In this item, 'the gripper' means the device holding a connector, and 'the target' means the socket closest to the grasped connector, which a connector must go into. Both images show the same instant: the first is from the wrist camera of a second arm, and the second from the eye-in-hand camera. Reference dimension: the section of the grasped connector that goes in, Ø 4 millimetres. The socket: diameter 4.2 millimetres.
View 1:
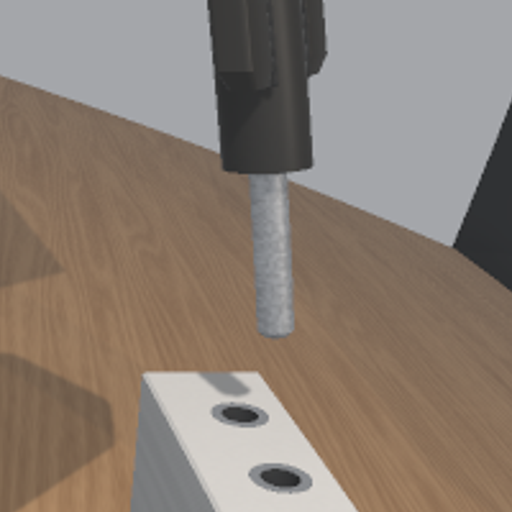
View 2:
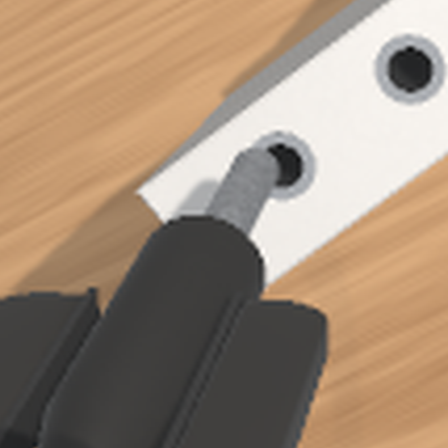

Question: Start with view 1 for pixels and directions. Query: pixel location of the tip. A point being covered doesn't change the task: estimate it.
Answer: (276, 335)
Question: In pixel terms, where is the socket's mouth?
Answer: (239, 414)
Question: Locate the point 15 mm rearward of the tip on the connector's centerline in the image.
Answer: (269, 195)
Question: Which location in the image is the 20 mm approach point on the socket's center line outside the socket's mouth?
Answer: (258, 240)
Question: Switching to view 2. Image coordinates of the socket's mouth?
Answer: (280, 166)
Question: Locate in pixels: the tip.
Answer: (257, 165)
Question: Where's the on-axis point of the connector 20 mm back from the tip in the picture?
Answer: (196, 284)
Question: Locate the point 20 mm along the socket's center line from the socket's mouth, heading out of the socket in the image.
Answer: (229, 238)
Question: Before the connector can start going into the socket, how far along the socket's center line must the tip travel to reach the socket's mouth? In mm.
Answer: 10.2 mm
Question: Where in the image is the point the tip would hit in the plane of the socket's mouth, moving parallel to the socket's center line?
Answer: (281, 133)
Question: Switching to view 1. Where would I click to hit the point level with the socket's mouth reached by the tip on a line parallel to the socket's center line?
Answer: (265, 422)
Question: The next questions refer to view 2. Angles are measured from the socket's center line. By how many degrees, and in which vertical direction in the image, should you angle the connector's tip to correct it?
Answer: 9° down
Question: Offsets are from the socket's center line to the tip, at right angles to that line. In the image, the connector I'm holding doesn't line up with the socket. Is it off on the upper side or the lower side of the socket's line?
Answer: upper
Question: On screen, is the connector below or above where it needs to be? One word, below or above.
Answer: above
